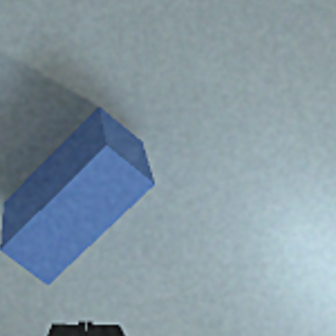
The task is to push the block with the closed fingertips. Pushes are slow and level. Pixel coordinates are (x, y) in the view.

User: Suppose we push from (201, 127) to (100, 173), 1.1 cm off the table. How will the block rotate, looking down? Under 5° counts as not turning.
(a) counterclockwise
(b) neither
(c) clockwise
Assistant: b
